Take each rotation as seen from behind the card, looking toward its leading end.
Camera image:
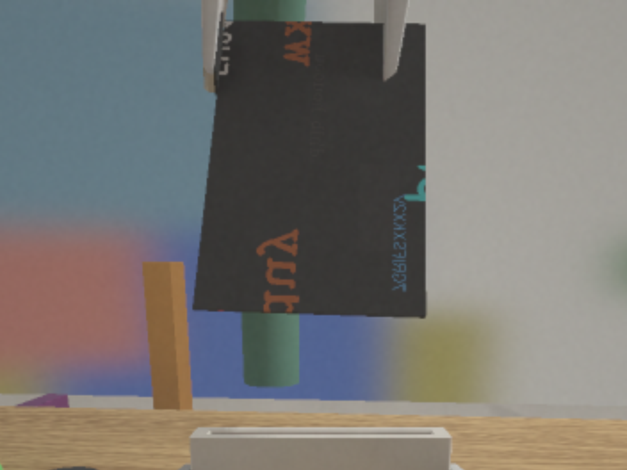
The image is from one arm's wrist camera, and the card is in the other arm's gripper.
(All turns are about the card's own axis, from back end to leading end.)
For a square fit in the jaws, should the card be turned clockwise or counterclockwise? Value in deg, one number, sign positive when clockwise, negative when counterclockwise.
-9
